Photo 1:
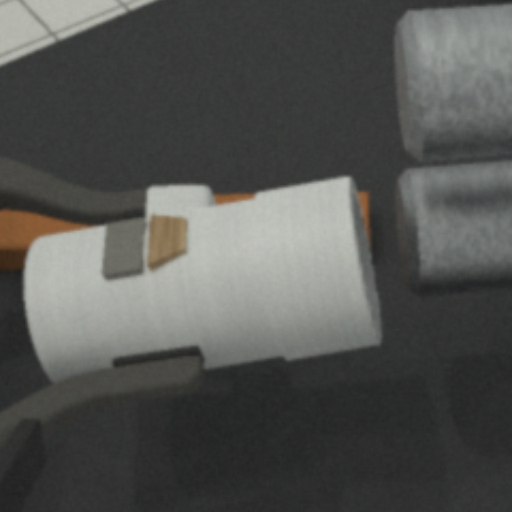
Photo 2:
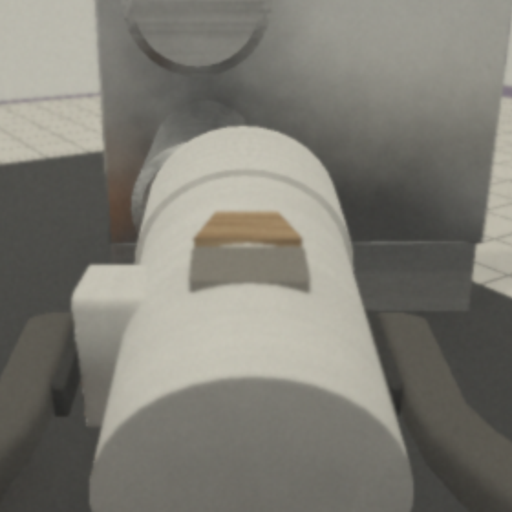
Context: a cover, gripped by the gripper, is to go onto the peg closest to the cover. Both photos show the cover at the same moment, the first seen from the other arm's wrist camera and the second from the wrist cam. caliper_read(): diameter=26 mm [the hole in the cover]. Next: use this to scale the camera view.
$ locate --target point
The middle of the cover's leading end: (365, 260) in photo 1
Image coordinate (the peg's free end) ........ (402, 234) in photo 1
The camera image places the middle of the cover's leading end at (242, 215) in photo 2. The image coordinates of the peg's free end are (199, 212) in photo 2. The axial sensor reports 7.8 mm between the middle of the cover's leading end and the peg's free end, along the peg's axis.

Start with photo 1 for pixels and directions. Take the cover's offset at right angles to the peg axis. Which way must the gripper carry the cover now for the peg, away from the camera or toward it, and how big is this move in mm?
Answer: Away from the camera, 6 mm.
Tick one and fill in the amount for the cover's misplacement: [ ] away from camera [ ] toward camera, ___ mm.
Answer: Toward camera, 6 mm
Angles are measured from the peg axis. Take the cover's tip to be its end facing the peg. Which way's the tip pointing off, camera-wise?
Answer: Toward the camera.
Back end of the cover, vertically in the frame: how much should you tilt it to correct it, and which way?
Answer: 5°, up
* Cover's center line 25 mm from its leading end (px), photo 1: (237, 282)
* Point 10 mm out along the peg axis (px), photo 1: (351, 238)
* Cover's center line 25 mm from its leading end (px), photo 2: (244, 296)
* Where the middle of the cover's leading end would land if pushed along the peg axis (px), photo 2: (240, 202)
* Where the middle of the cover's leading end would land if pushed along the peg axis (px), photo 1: (406, 256)
